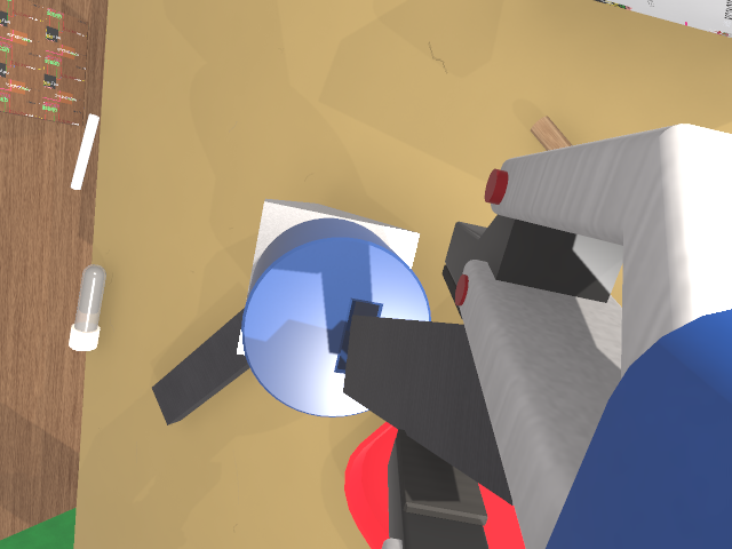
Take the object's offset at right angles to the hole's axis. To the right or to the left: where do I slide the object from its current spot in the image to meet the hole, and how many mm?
To the right, 1 mm

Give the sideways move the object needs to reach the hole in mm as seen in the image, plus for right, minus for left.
+1 mm

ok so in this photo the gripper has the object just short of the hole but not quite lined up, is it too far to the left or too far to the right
too far to the left

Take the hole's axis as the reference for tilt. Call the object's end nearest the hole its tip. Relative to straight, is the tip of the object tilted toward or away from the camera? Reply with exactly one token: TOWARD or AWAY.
AWAY

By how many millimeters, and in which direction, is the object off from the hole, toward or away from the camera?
2 mm away from the camera

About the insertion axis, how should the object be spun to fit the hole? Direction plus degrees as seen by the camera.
CW 2°

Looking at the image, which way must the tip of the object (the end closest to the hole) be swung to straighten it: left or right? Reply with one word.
right
